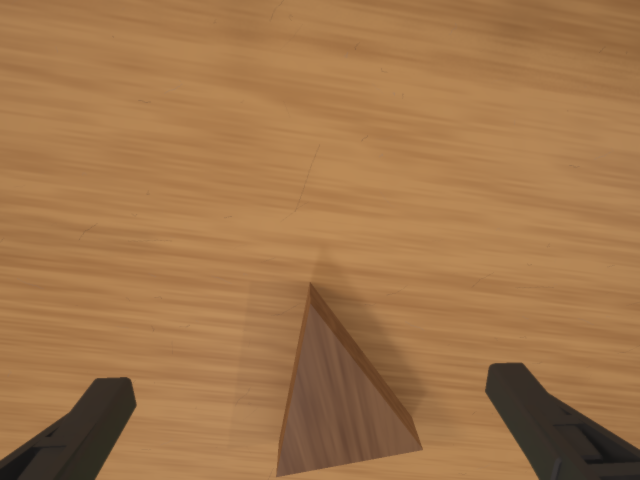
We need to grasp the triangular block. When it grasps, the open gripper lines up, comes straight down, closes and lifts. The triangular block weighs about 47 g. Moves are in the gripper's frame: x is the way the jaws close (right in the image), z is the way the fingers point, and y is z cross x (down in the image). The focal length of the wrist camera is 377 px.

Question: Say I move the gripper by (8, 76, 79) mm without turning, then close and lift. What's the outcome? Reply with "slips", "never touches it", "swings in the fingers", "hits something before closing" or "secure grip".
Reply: secure grip

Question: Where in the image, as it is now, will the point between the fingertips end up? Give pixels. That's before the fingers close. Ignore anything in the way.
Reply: (328, 397)

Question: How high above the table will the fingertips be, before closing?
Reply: 8 mm

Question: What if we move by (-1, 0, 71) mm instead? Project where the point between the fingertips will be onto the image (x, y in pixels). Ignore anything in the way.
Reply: (307, 269)

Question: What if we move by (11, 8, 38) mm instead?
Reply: (343, 325)
